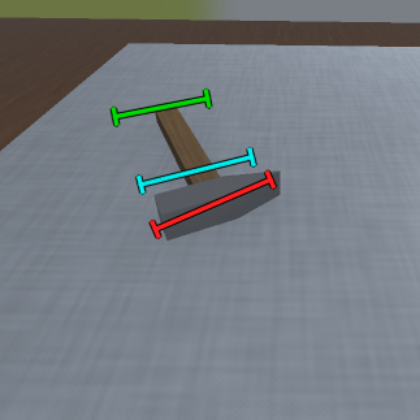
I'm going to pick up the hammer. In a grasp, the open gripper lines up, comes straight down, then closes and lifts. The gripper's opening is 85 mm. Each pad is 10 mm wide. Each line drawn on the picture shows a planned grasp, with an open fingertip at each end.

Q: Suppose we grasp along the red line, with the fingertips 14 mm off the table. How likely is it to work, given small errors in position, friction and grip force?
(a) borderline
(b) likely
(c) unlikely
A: c
